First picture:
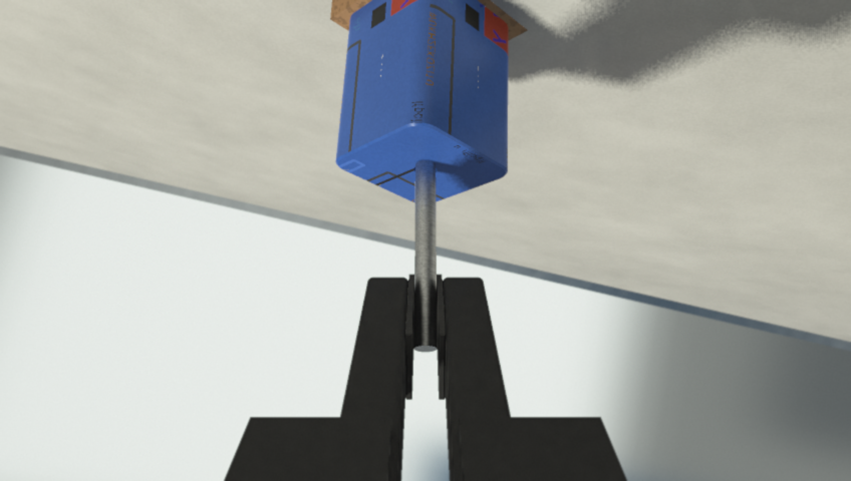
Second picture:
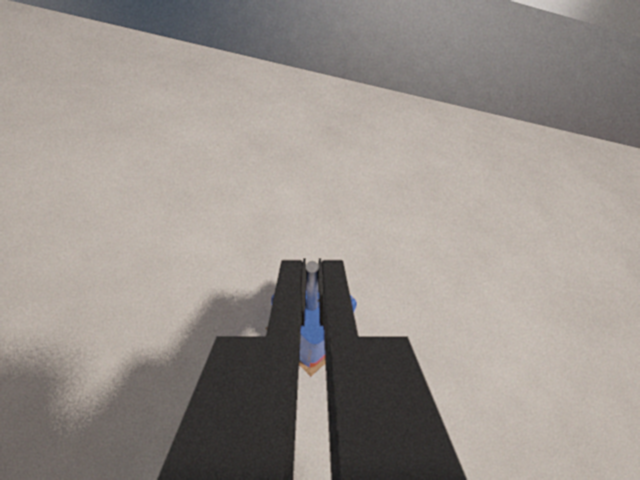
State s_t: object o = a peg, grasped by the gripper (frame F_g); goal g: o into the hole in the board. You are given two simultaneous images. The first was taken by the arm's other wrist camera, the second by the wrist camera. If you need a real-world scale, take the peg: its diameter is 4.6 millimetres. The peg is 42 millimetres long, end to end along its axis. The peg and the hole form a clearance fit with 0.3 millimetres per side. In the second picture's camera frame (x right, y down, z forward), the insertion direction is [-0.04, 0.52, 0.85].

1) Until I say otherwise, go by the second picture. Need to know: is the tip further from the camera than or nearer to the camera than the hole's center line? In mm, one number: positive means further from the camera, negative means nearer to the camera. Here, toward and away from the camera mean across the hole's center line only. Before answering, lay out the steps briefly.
The second picture: tip at (312, 305), hole at (312, 300)
The first picture: tip at (425, 165), hole at (425, 169)
Let g be the gap along the axis, d the offset away from the second picture's camera, and s the offset to the right in the second picture
s ≈ 0.3 mm
In the second picture it looks -2.3 mm out along the axis: 0.39 g + 0.92 d = -2.3
In the first picture it looks -0.9 mm out along the axis: 0.89 g + 0.46 d - 0.04 s = -0.9
Solving: g = 0.4 mm, d = -2.7 mm
So: -2.7
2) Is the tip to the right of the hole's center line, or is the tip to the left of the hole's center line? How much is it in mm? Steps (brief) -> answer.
Tip at (312, 305), hole at (312, 300)
Gap along the axis ≈ 0.3 mm
Pushed straight in, it lands at (312, 306)
Its miss has a component of 0.6 px to the right
Scale that way ≈ 2.23 px/mm
Offset = 0.6 / 2.23 = 0.3 mm
So: Right, 0.3 mm
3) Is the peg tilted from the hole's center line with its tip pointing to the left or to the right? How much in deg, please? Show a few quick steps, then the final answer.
Tip at (312, 305)
30 mm back along its center line: (312, 279)
If it were straight, that would be at (315, 276)
The difference has a component of 3.1 px to the left
At about 2.62 px/mm, that's 3.1 / 2.62 = 1.2 mm
Its rear end leans asin(1.2 / 30) = 2° that way, so its tip points to the right
So: Right, 2°
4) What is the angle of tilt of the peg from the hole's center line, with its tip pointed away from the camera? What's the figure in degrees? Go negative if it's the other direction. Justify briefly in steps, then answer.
If it were straight, the peg would be seen about 22° from end-on
It's seen about 19° from end-on
Its rear end leans 22 - 19 = 3° nearer to the camera, so its tip points further from the camera
So: +3
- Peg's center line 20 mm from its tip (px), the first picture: (425, 247)
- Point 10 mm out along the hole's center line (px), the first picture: (423, 209)
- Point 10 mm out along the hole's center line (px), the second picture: (313, 291)
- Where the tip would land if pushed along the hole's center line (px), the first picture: (425, 164)
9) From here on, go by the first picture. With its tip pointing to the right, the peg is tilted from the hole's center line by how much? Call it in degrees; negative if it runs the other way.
-2
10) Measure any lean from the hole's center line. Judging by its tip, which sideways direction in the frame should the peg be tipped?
Right
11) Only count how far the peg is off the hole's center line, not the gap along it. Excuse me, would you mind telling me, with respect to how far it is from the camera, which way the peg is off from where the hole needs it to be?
Too near the camera
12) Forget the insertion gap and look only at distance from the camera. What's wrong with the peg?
Too close to the camera.
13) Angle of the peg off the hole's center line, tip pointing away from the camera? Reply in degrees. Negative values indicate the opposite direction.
+3
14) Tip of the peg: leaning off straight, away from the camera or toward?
Away
